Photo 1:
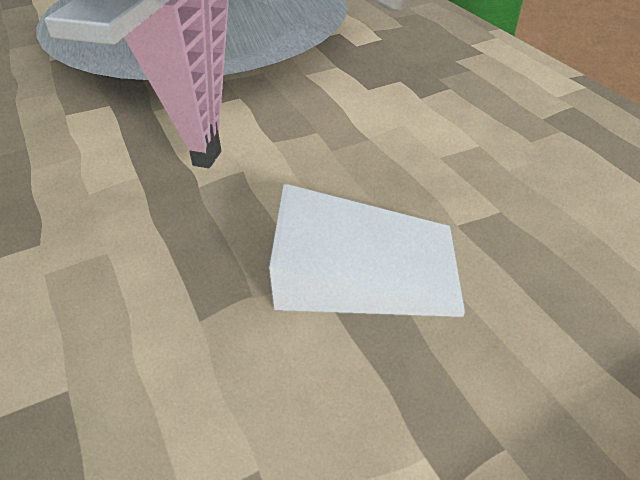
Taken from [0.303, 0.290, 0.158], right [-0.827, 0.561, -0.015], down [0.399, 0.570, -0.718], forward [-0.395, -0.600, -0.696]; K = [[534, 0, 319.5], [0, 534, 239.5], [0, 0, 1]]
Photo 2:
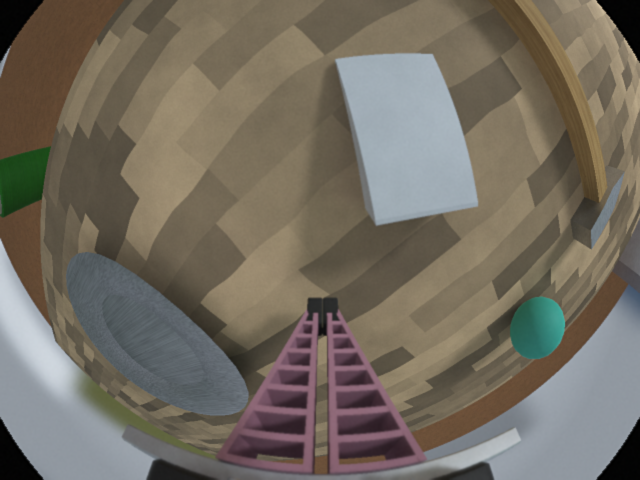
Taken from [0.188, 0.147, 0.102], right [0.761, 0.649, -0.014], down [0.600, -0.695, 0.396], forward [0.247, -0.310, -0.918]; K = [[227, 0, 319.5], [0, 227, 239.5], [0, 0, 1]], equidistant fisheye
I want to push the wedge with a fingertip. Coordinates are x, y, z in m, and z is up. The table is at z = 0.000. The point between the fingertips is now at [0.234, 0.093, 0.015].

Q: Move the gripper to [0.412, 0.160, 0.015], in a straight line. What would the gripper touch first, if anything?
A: The ball
